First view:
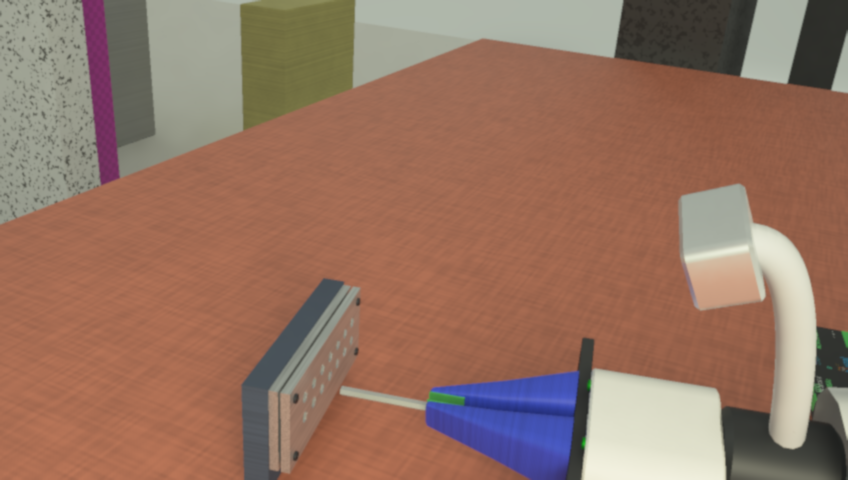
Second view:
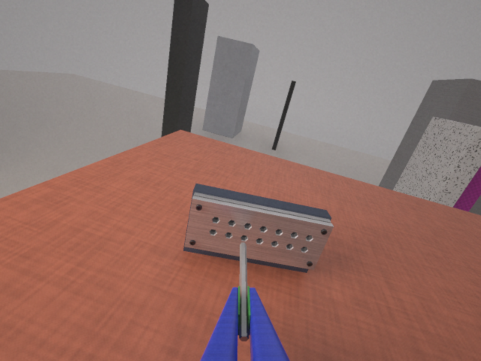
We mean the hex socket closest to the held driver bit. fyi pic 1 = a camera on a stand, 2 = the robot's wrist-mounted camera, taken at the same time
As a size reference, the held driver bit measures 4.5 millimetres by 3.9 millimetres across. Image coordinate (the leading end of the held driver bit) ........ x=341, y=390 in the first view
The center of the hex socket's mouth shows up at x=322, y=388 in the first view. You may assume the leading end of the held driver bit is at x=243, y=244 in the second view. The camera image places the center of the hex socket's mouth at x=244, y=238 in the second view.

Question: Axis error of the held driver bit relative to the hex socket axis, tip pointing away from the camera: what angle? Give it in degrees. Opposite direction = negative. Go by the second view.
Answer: 0
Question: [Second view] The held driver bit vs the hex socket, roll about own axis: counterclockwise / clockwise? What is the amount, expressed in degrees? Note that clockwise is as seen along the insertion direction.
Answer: Can't tell exactly from this view: probably between 4° counterclockwise and 41° counterclockwise. A closer look or another angle would help.
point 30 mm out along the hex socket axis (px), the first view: x=383, y=399
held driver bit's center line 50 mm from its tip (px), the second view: x=243, y=310
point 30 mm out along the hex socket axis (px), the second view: x=244, y=269
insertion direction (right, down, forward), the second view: [0.00, -0.41, 0.91]
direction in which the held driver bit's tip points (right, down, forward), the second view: [0.00, -0.41, 0.91]
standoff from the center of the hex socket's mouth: 9.7 mm
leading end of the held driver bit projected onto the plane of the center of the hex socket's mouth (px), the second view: x=242, y=235
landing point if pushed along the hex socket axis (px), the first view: x=321, y=386
